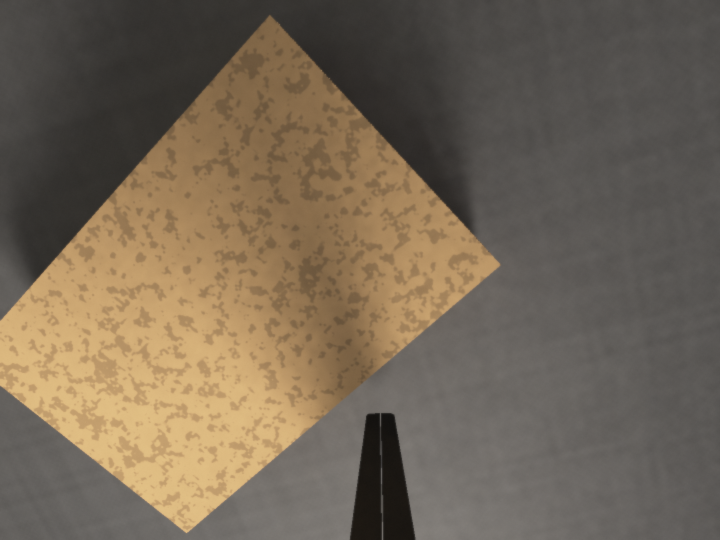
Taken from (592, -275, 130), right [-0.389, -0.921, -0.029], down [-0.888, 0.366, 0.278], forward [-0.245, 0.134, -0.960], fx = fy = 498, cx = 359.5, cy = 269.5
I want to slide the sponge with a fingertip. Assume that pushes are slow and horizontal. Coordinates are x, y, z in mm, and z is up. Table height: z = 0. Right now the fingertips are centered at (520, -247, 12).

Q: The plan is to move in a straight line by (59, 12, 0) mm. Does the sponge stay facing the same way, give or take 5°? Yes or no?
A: No
